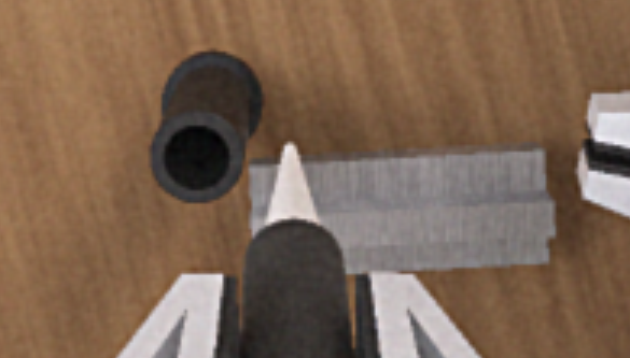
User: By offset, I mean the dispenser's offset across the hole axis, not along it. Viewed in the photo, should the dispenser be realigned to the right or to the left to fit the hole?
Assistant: Left
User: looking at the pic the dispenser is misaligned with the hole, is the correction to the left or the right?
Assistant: to the left
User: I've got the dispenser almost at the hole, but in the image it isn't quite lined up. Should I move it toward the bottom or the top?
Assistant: bottom
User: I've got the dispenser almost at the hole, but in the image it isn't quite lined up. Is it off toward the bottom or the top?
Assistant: top
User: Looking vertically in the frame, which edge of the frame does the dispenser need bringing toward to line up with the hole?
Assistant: The bottom edge
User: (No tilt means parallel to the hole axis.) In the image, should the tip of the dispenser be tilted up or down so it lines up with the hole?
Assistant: down
